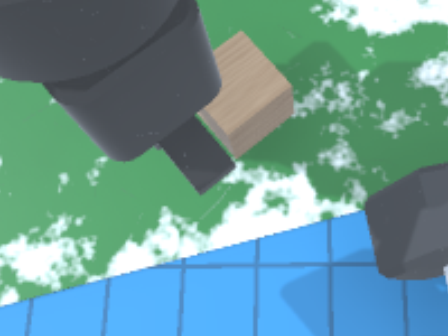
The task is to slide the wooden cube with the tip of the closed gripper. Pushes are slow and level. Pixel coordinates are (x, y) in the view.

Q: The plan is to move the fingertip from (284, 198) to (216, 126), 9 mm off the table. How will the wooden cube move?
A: It slides, and turns clockwise by about 65° (seen from above).
